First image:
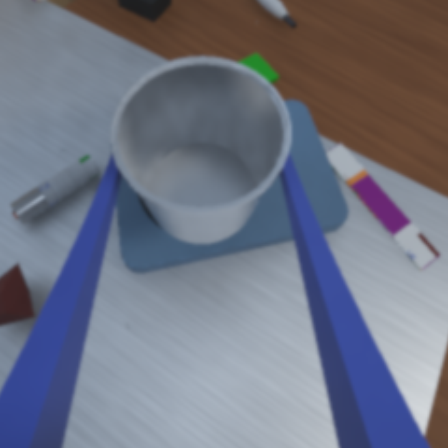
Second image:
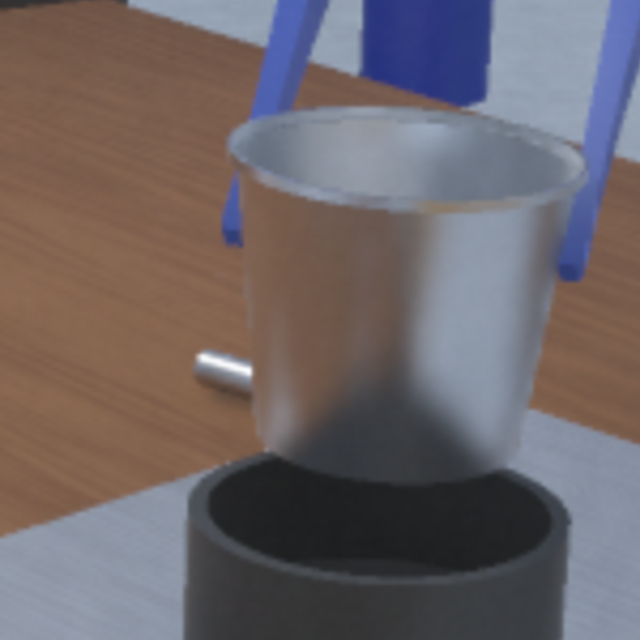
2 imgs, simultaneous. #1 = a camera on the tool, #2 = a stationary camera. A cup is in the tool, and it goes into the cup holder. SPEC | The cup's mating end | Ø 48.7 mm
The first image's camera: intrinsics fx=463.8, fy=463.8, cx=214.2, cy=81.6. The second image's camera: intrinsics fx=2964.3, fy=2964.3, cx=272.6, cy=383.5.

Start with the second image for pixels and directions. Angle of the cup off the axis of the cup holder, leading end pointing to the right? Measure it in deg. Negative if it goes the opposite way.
-1

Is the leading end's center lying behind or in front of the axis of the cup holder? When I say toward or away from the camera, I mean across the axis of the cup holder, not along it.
Behind

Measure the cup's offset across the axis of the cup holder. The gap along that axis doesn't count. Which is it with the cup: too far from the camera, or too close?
Too far from the camera, 31 mm.

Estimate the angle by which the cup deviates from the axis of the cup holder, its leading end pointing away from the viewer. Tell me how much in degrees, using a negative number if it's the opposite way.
0
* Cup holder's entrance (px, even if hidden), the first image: (193, 132)
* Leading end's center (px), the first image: (202, 189)
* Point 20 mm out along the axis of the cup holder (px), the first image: (193, 109)
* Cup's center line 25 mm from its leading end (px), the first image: (201, 163)
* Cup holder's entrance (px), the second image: (378, 510)
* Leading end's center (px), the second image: (387, 435)
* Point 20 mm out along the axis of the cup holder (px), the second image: (384, 401)
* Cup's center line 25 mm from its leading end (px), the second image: (397, 306)
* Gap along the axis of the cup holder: 2 mm
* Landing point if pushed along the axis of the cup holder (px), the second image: (387, 447)
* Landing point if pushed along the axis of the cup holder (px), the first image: (202, 191)
